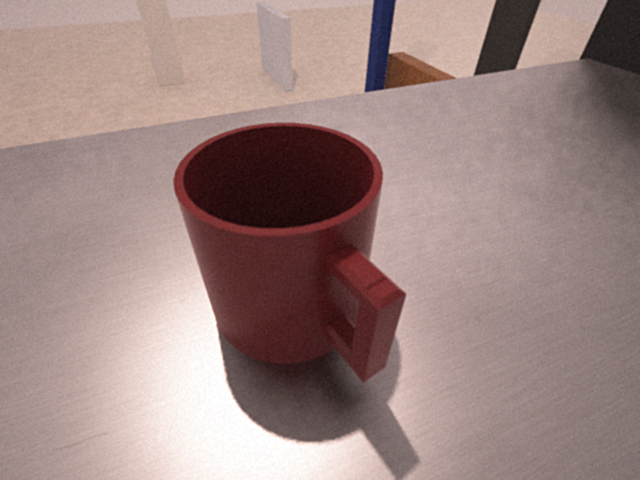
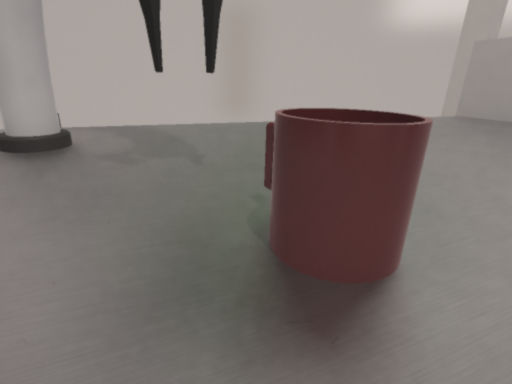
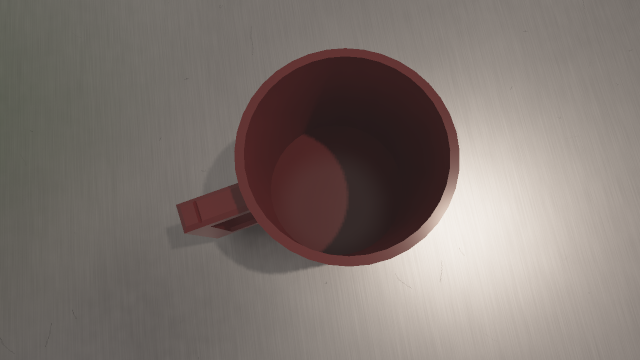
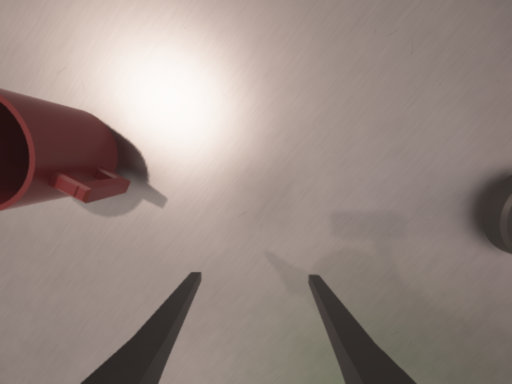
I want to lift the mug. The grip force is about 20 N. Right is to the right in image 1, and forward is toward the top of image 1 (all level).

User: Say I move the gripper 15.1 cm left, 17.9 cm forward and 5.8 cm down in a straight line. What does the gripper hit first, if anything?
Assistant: The mug
